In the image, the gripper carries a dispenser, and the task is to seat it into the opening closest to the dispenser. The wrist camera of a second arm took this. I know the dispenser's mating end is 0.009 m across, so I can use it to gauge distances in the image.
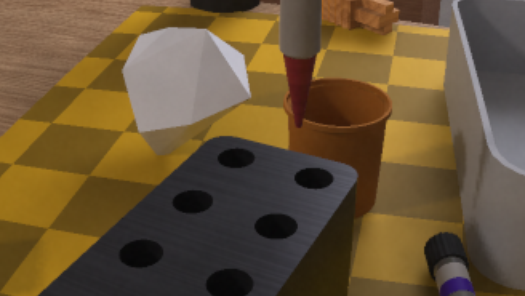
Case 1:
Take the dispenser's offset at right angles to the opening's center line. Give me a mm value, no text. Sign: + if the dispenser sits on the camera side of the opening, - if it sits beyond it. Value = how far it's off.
-5

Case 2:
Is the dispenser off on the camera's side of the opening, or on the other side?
the other side

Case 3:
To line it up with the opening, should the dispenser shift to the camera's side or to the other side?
the camera's side

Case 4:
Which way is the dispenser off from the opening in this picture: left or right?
left

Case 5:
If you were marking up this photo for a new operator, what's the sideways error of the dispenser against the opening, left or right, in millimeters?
Left, 5 mm
